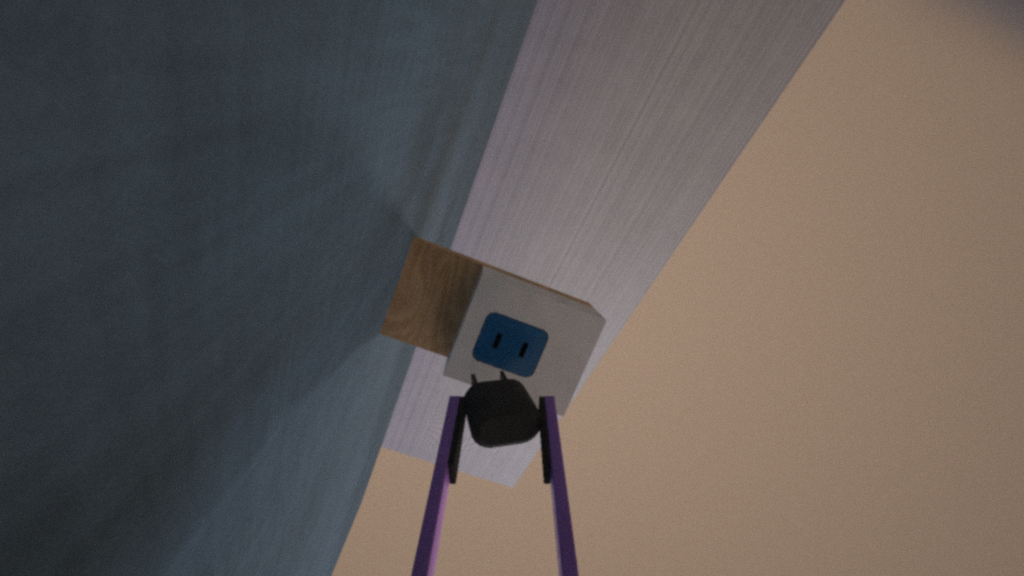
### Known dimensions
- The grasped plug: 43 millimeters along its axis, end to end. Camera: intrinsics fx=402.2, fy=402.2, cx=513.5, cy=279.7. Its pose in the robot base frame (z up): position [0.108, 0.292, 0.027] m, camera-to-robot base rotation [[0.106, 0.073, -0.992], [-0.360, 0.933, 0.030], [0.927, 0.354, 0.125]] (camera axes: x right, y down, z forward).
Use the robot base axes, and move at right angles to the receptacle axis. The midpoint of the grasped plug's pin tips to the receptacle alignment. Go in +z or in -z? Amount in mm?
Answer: 5 mm +z
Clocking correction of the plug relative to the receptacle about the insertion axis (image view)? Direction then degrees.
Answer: CW 22 deg
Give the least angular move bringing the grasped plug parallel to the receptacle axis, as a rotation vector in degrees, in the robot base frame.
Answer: [-1, 9, 4]
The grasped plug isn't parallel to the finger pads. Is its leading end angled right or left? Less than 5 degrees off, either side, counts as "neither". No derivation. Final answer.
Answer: Left
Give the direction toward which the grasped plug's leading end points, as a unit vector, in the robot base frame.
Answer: [-0.99, -0.04, -0.16]
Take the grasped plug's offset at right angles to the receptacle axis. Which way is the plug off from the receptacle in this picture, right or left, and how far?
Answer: Left, 11 mm
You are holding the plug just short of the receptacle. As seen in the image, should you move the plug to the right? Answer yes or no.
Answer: Yes
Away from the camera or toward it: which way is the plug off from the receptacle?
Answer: away
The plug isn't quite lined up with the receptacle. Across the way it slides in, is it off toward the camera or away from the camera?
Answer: away
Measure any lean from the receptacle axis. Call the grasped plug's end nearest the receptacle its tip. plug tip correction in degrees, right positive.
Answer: 10
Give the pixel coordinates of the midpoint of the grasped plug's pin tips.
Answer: (487, 378)
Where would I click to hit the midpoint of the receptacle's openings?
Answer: (510, 345)
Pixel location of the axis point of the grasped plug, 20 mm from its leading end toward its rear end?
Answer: (495, 399)
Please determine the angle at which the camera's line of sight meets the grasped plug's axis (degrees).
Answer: 25
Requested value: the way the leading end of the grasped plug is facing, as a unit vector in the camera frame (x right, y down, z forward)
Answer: [-0.23, -0.17, 0.96]
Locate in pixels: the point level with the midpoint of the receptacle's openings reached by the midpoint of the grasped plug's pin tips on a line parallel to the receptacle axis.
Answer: (487, 372)
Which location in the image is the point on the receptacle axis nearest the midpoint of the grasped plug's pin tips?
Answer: (511, 351)
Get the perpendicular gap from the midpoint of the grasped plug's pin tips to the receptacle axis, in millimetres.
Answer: 17
